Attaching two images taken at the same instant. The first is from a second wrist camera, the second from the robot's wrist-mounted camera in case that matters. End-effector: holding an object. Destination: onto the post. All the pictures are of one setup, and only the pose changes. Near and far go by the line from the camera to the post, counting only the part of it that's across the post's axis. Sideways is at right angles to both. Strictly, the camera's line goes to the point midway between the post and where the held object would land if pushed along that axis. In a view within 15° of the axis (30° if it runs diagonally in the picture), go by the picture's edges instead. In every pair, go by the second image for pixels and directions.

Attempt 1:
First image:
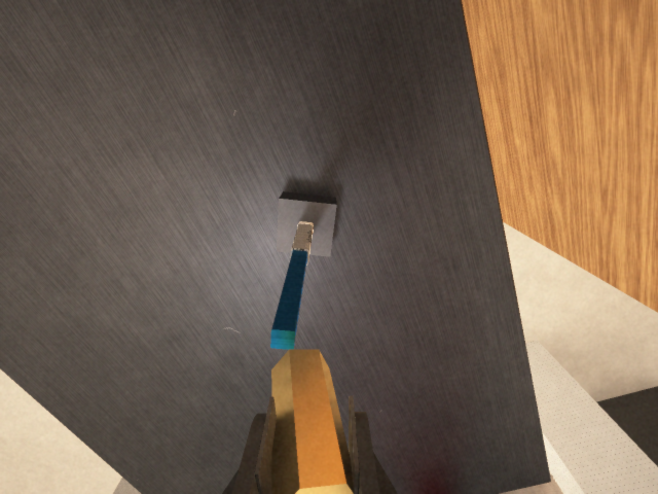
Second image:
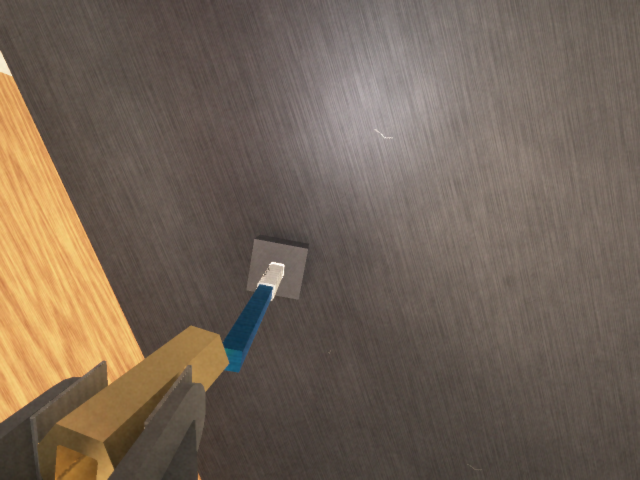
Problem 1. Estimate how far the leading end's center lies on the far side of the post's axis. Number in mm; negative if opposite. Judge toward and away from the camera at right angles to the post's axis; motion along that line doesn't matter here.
-2.7

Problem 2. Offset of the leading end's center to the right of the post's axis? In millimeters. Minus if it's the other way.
-10.2

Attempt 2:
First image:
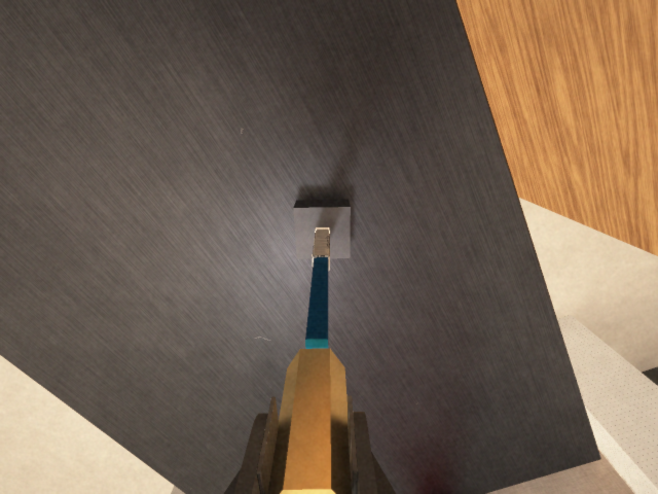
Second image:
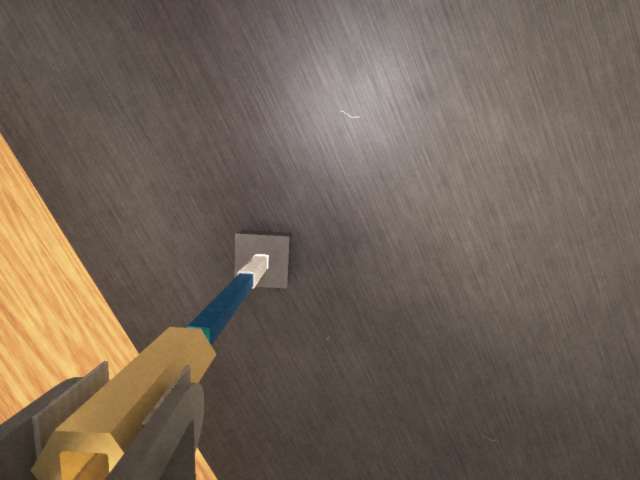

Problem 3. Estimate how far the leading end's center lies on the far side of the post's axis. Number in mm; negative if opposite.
0.0

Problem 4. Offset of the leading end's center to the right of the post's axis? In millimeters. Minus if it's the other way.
0.0

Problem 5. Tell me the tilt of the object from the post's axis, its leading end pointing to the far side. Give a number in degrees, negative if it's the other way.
0

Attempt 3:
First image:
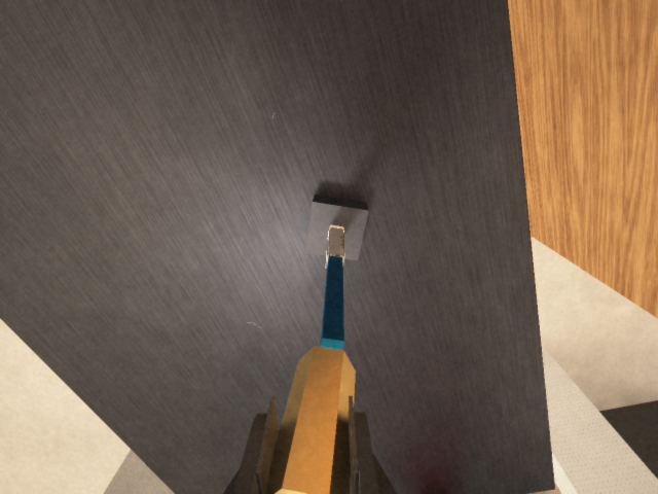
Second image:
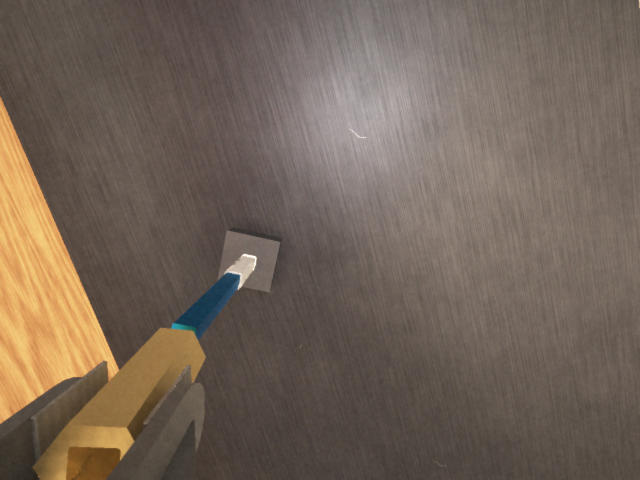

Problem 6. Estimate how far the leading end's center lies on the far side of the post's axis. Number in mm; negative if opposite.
+0.1

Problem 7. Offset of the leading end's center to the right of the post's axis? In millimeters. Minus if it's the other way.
+2.1

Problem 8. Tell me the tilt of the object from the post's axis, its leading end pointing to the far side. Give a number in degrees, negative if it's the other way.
+4

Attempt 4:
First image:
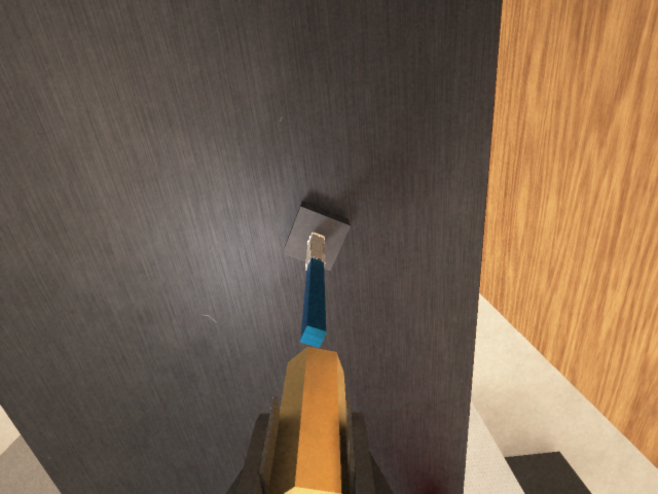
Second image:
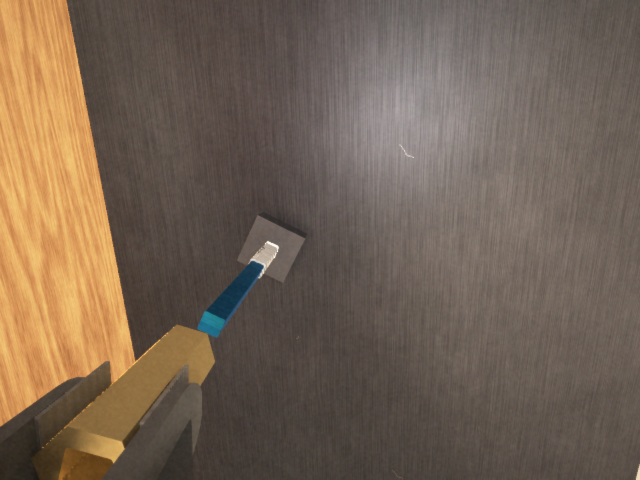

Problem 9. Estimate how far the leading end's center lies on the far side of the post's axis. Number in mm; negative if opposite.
+1.4

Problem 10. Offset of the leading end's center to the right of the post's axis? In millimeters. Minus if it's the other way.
-0.9

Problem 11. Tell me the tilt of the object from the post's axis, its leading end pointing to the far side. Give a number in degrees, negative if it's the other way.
+4
